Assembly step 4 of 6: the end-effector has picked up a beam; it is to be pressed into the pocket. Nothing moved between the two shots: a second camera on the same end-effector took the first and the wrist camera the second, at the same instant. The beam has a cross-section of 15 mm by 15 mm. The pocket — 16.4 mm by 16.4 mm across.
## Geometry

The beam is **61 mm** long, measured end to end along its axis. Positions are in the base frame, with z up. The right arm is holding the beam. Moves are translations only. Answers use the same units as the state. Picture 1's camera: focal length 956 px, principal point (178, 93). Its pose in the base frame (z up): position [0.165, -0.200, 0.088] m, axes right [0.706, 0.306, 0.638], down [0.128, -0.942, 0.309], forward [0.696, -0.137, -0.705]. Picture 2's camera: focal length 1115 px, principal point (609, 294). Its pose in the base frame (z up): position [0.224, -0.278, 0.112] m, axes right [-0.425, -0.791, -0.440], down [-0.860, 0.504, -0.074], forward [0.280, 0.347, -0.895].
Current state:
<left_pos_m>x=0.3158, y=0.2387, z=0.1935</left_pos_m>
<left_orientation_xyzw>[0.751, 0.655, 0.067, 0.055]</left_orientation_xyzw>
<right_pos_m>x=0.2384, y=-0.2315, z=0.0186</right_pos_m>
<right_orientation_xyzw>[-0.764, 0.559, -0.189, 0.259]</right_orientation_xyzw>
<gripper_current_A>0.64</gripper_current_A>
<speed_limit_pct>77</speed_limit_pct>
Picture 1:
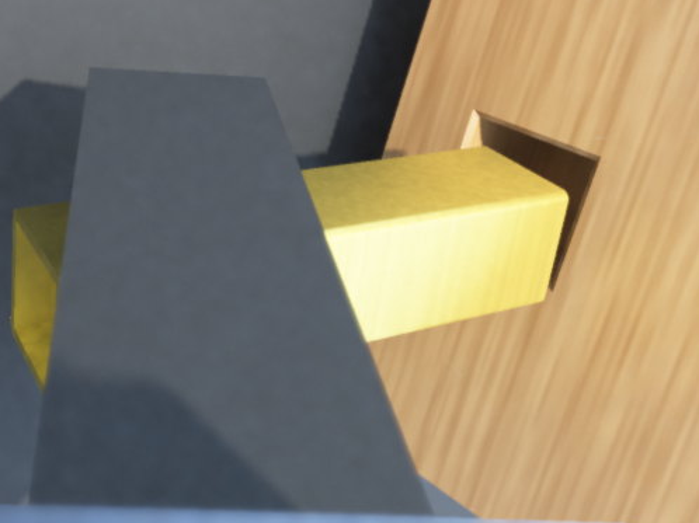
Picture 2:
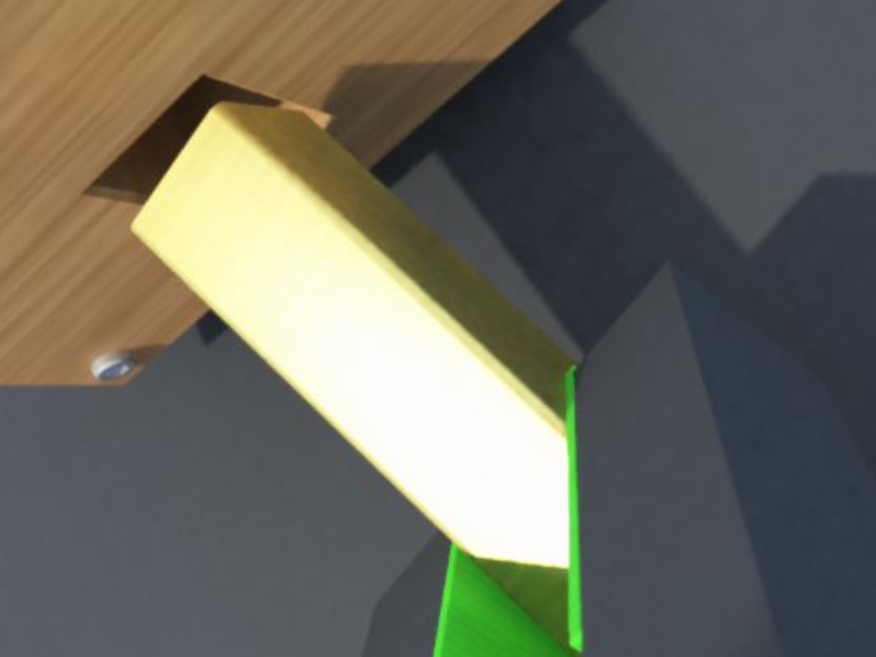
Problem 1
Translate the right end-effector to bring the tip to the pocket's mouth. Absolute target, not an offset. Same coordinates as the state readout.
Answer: x=0.2423, y=-0.2292, z=0.0158
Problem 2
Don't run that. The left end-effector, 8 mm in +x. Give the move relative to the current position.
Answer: x=0.0080, y=0.0000, z=0.0000
